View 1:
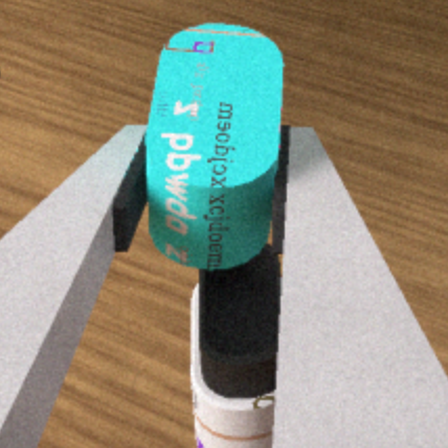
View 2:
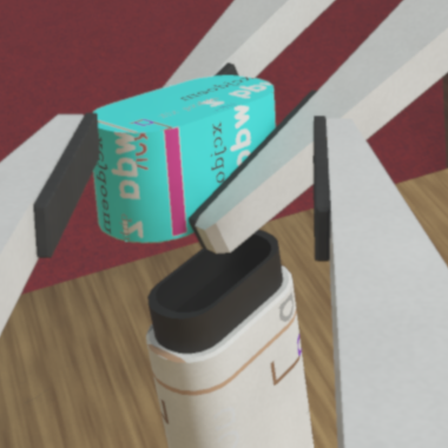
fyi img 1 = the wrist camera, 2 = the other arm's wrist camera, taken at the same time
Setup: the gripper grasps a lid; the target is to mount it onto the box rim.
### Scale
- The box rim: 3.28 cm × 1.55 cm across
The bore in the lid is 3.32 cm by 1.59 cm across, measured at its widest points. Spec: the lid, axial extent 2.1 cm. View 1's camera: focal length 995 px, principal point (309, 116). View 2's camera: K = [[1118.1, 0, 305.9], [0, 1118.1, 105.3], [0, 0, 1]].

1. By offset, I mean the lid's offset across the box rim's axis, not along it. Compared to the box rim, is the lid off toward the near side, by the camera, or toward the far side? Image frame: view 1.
Toward the far side, 6.9 mm.
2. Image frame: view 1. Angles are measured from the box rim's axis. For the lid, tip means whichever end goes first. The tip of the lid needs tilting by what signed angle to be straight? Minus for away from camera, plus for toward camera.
+10°
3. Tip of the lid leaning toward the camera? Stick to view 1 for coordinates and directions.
No
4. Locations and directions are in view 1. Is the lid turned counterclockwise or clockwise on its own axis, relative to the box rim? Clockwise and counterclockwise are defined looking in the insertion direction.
Clockwise
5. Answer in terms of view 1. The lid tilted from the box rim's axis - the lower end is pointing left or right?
Left
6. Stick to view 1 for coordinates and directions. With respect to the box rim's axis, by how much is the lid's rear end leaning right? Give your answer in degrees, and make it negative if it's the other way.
4
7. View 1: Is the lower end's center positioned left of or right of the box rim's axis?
Left
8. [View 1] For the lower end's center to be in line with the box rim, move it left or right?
Right
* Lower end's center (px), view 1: (214, 183)
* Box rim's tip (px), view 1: (240, 296)
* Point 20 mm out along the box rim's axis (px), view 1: (237, 213)
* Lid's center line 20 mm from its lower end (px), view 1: (217, 102)
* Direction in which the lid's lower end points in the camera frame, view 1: [-0.09, 0.71, 0.70]
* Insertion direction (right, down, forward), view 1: [-0.01, 0.82, 0.57]
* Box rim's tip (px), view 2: (214, 270)
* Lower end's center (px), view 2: (191, 205)
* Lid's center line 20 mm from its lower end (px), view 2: (184, 106)
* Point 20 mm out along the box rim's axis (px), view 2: (201, 189)
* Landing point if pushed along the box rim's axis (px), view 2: (207, 294)
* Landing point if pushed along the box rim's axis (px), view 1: (219, 271)
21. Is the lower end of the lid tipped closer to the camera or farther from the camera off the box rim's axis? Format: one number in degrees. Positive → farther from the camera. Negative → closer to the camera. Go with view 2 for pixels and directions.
-10
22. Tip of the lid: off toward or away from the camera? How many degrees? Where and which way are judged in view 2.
Toward, 10°
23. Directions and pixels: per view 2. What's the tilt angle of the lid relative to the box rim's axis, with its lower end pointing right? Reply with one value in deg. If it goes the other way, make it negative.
-5
